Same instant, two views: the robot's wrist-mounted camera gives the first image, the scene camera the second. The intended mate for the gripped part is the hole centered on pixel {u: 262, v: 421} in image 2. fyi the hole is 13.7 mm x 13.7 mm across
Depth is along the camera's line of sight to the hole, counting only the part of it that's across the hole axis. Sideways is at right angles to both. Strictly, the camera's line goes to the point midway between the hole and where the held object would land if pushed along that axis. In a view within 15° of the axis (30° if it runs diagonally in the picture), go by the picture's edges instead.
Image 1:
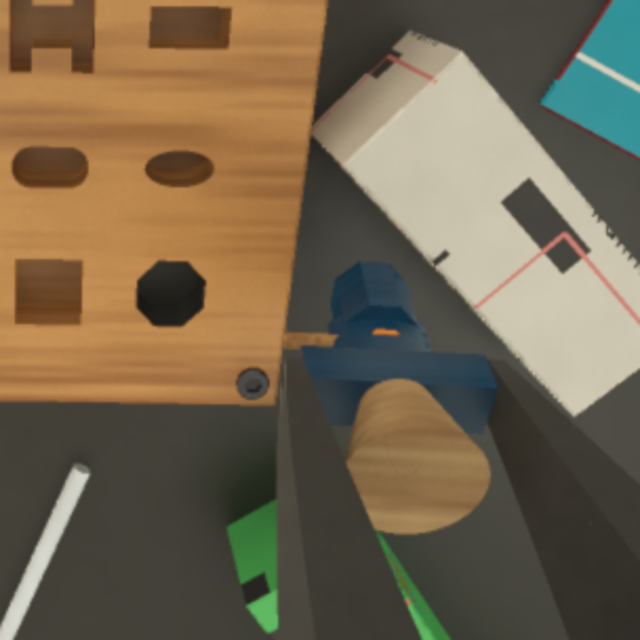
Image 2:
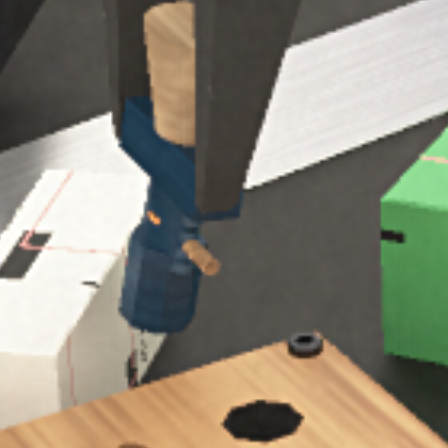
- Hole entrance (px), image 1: (170, 294)
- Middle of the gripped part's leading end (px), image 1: (367, 291)
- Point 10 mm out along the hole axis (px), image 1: (174, 311)
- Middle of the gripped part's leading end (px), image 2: (155, 317)
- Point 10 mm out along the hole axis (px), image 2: (260, 372)
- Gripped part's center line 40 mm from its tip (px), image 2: (187, 123)
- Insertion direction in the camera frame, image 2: [0.10, 0.82, 0.56]
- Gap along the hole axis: 4.4 mm
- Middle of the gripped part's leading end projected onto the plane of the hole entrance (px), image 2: (157, 337)
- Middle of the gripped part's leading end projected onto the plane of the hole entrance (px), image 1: (361, 284)
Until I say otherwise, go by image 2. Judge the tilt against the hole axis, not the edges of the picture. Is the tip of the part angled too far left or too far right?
Too far left
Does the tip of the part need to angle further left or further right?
Further right
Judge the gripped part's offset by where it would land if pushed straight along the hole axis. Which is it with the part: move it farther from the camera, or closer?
Move it closer to the camera, 32.7 mm.
